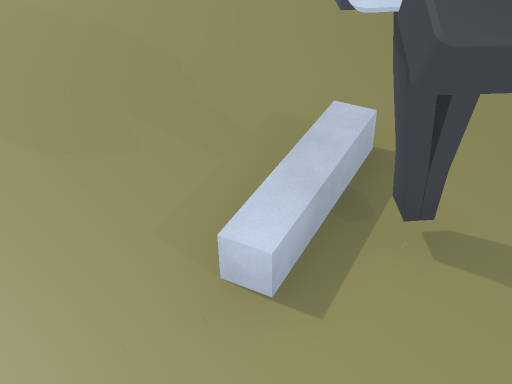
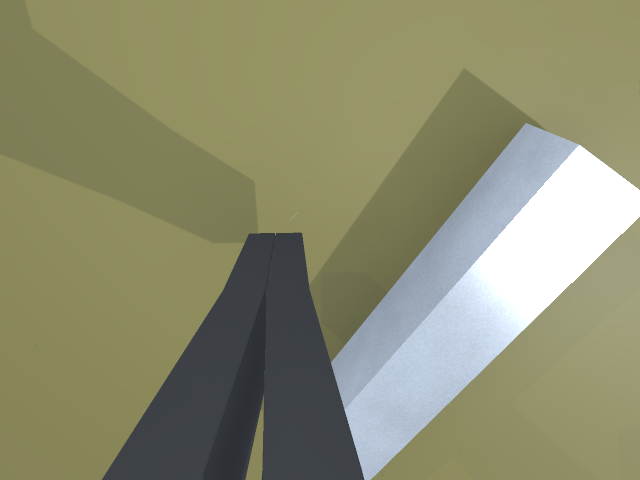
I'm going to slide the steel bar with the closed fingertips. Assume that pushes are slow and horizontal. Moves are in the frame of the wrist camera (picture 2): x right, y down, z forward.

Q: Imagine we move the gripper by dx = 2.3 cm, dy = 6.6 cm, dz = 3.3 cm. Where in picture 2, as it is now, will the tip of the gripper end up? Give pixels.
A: (350, 440)

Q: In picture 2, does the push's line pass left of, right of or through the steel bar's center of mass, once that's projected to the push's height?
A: Left of it

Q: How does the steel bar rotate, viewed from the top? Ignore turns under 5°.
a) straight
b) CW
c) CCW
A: c

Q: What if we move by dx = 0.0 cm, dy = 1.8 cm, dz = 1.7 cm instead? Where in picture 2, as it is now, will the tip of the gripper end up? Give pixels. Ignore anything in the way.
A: (282, 318)

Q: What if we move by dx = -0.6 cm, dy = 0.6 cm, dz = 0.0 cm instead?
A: (255, 285)

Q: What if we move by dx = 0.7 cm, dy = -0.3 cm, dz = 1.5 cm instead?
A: (303, 254)

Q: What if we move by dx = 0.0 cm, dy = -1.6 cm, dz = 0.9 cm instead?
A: (280, 213)

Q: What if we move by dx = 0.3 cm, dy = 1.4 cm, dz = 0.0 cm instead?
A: (287, 313)
